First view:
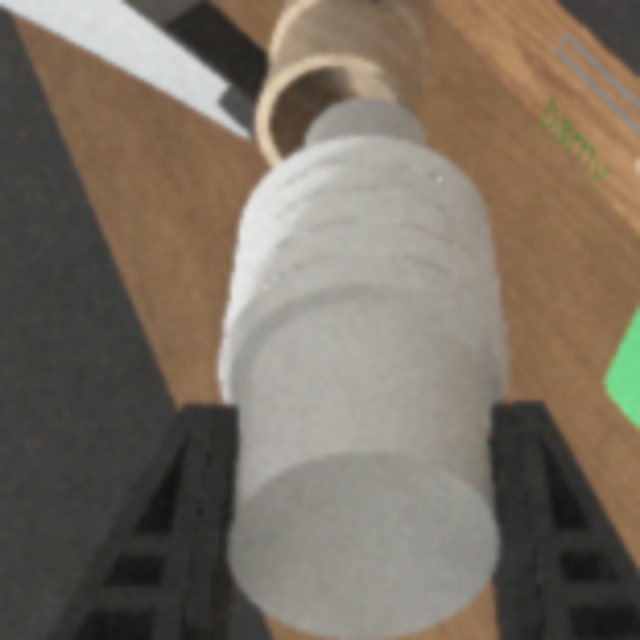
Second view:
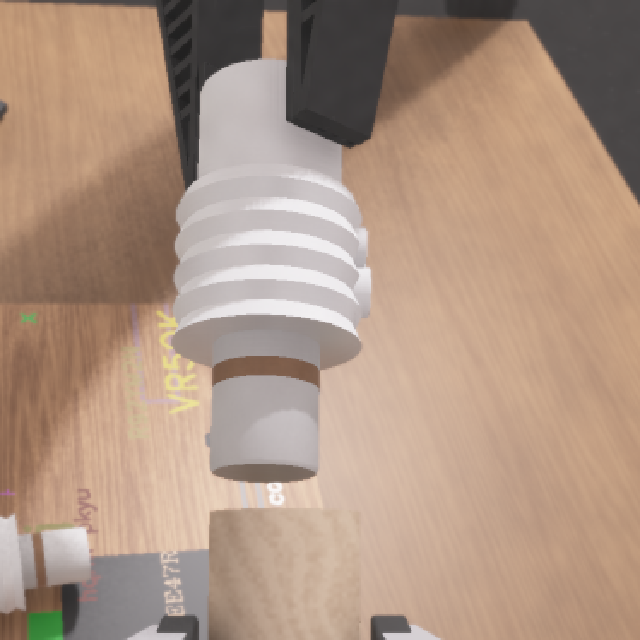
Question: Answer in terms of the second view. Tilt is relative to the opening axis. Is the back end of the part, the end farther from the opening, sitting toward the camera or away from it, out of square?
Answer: Away from it
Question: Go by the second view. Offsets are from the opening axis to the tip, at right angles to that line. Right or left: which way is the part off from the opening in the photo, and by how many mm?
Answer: Left, 4 mm
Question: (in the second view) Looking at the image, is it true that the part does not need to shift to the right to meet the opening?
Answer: No
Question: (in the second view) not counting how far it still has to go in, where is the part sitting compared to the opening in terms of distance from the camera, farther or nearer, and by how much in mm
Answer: farther, 4 mm
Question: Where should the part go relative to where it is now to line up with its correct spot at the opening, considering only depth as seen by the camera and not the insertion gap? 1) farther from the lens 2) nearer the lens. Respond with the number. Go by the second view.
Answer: 2
